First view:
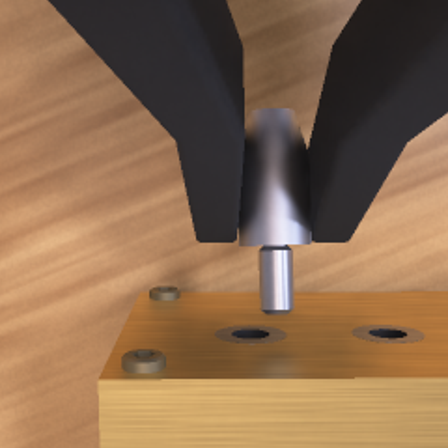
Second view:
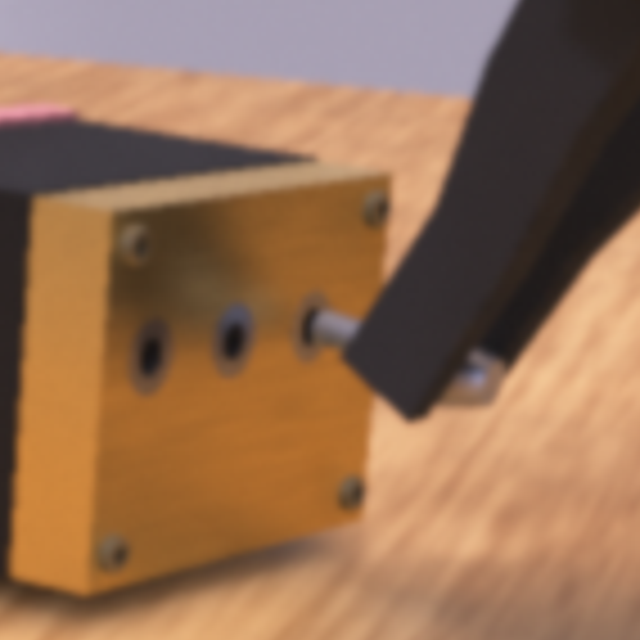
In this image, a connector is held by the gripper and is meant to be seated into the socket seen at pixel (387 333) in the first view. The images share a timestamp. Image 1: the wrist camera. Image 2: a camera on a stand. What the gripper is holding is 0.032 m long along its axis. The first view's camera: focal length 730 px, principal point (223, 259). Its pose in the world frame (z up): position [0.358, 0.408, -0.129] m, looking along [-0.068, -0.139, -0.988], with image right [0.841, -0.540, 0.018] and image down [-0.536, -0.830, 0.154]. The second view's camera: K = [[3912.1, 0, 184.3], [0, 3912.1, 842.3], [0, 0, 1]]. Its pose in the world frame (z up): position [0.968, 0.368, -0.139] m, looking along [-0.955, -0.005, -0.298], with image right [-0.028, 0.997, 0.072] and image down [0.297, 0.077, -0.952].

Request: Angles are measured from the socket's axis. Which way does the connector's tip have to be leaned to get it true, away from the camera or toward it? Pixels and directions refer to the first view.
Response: Away

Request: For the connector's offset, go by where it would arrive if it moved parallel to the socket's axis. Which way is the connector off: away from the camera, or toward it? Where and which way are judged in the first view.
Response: toward

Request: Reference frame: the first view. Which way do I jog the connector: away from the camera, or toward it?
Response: away

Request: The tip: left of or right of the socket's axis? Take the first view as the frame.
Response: left

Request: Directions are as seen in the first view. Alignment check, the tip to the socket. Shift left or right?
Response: right

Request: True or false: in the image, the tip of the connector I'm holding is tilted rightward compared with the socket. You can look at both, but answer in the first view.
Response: True

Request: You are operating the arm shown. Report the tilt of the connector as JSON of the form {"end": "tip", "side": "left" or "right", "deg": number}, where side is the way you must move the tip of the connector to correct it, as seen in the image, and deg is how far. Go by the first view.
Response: {"end": "tip", "side": "left", "deg": 3.1}
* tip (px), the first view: (277, 313)
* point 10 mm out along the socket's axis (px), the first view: (390, 273)
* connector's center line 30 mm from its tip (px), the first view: (271, 126)
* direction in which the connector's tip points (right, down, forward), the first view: [0.03, 1.00, 0.02]
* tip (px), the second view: (317, 325)
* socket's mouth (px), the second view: (233, 341)
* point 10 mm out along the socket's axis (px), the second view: (287, 351)
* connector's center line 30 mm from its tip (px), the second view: (480, 380)
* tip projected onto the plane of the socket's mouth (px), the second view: (297, 321)
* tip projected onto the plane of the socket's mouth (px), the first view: (277, 336)
